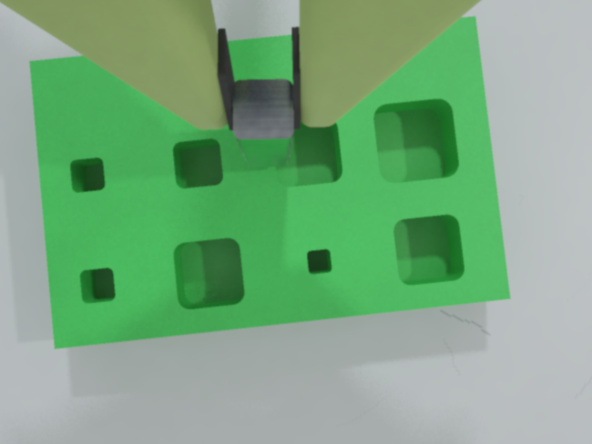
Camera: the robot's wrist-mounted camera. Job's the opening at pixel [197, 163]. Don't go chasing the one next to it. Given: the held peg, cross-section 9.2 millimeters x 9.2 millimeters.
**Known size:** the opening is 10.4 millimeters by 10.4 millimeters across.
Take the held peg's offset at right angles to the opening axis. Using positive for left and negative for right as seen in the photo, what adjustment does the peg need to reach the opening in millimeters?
+15.4 mm
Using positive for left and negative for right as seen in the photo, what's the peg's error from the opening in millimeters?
-15.4 mm
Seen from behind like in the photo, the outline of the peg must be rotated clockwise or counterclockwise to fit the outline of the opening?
counterclockwise
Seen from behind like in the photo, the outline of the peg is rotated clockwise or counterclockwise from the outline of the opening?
clockwise
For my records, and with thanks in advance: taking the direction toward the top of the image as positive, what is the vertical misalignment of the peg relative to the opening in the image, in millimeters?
+3.3 mm
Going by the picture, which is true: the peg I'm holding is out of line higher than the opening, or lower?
higher
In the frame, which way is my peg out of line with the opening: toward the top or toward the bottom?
top
